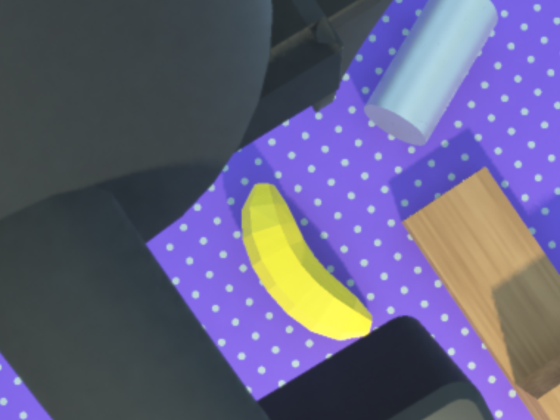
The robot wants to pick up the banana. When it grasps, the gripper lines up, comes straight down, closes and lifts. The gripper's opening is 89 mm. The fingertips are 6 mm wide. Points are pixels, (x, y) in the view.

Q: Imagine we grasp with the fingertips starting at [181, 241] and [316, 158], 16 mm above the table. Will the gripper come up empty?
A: Yes
